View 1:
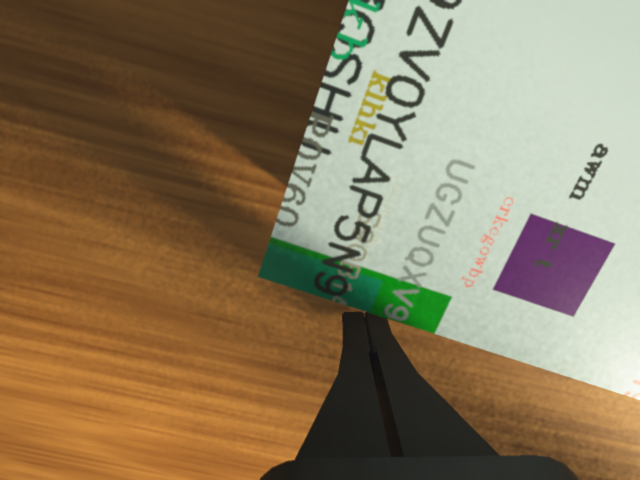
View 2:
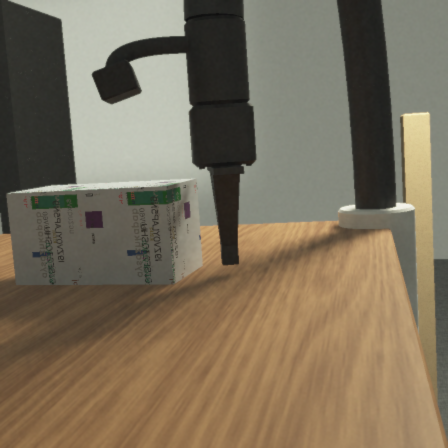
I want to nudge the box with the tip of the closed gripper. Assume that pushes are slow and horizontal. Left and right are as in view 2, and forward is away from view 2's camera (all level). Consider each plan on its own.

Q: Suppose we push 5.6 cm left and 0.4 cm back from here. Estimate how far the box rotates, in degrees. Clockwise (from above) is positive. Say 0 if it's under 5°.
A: 6

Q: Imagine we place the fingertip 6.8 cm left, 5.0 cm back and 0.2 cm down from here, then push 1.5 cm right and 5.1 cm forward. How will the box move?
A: It slides, and turns counterclockwise by about 25° (seen from above).

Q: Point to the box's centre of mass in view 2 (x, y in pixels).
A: (107, 230)

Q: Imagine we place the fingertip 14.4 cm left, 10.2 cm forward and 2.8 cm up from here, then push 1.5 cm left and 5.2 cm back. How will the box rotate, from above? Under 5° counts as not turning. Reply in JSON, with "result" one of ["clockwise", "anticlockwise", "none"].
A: {"result": "anticlockwise"}

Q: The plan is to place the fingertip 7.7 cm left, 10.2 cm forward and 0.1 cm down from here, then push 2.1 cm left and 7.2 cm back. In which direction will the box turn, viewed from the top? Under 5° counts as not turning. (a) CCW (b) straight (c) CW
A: c

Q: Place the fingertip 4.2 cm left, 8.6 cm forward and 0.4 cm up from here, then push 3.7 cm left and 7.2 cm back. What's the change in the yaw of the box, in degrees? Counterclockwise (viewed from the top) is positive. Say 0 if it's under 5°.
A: -39

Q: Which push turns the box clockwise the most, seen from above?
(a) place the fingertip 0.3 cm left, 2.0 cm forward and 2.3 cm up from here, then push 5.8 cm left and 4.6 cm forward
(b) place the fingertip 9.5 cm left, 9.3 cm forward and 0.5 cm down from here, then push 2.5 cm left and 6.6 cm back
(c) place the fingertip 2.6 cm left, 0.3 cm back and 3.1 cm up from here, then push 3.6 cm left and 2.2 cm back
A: (c)

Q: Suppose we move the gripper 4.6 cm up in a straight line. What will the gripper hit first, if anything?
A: Nothing

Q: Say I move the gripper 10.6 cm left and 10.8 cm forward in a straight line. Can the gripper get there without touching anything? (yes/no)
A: no
